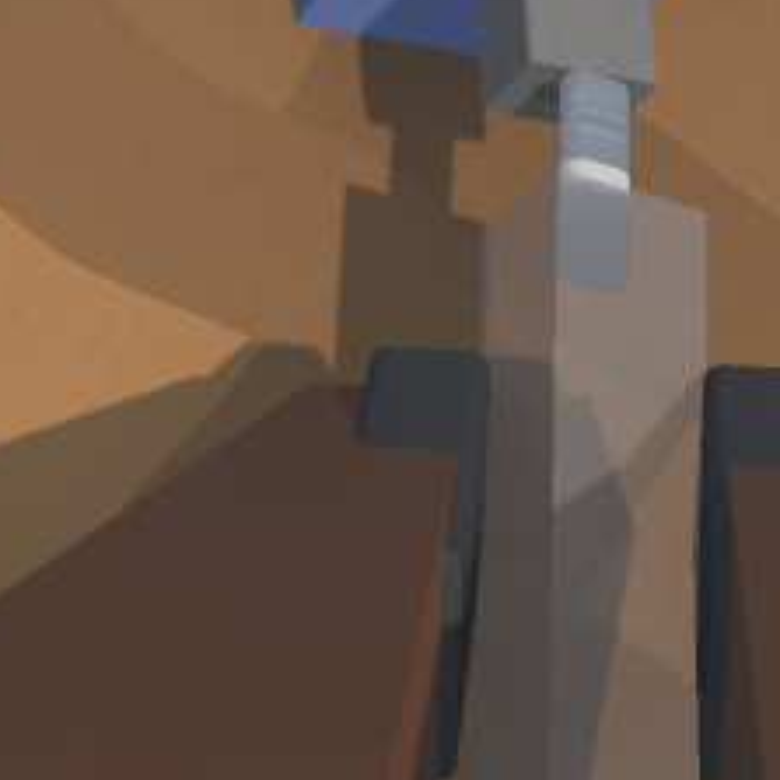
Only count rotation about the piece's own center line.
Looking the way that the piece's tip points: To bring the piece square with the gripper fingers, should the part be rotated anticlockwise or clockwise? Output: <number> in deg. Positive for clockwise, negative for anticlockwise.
-30
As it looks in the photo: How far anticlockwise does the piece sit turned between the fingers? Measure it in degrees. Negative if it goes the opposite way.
-30
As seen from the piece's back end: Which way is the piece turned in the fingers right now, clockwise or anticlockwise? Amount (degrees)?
30 degrees clockwise
